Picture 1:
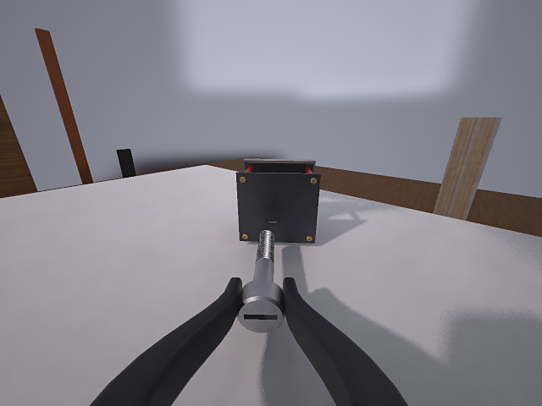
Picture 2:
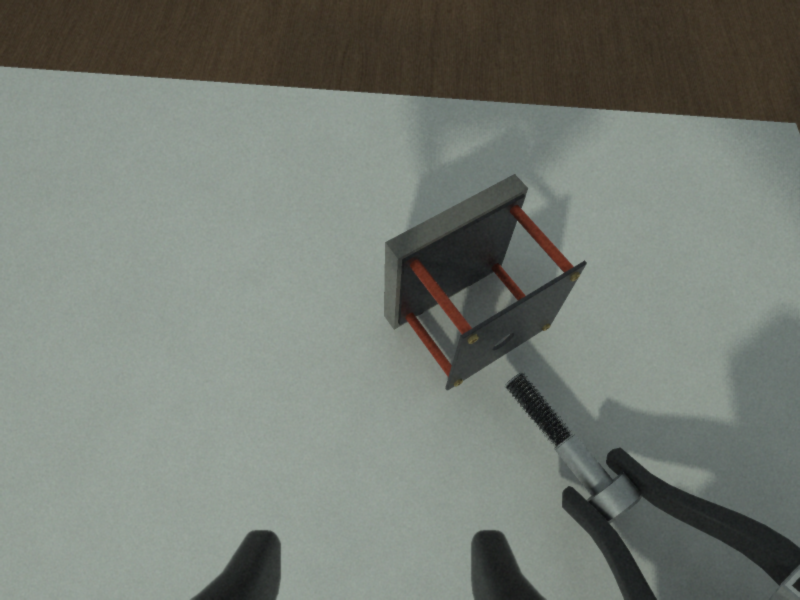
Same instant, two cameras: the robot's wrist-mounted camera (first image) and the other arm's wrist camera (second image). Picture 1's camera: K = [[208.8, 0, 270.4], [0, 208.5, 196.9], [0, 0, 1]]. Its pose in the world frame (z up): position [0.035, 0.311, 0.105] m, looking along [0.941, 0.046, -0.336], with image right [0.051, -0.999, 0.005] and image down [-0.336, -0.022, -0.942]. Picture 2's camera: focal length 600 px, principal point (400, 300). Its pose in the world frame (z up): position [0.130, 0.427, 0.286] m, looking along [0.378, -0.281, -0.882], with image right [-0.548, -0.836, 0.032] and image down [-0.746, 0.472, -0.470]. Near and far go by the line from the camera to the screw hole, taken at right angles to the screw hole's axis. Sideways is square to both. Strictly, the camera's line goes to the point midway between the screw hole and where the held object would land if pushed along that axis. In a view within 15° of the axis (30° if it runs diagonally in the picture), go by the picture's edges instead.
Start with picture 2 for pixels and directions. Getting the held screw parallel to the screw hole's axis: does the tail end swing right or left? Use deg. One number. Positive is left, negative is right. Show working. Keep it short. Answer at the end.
Leading end at (513, 379)
50 mm back along its center line: (586, 468)
If it were straight, that would be at (584, 469)
The difference has a component of 2.6 px right
At about 2.28 px/mm, that's 2.6 / 2.28 = 1.1 mm
Its tail end leans asin(1.1 / 50) = 1° that way, so its leading end points left
Answer: 1
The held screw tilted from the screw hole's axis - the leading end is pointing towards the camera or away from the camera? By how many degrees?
towards, 1°
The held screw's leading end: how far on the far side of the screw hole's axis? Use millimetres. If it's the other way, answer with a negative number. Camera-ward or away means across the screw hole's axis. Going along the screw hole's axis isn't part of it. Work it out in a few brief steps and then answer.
Picture 2: leading end at (513, 379), screw hole at (503, 341)
Picture 1: leading end at (266, 236), screw hole at (272, 217)
Let g be the gap along the axis, d the offset away from picture 2's camera, and s the offset to the right in picture 2
s ≈ -7.0 mm
In picture 2 it looks 16.7 mm out along the axis: 0.97 g + 0.23 d = 16.7
In picture 1 it looks 14.9 mm out along the axis: 0.43 g + 0.8 d - 0.41 s = 14.9
Solving: g = 15.6 mm, d = 6.6 mm
Answer: 6.6
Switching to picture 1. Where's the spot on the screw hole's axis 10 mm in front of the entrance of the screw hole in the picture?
(272, 223)
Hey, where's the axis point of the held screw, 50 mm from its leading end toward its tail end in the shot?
(263, 282)
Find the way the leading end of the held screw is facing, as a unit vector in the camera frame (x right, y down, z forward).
[0.02, -0.34, 0.94]
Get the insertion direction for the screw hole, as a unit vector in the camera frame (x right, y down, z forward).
[0.05, -0.34, 0.94]
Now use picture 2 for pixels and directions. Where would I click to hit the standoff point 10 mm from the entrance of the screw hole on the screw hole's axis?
(516, 358)
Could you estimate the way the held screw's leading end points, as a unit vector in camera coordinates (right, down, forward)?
[-0.57, -0.74, 0.36]
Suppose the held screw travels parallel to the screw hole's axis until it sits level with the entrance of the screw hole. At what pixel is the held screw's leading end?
(493, 353)
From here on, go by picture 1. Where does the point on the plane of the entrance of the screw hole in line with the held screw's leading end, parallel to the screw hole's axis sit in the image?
(268, 226)
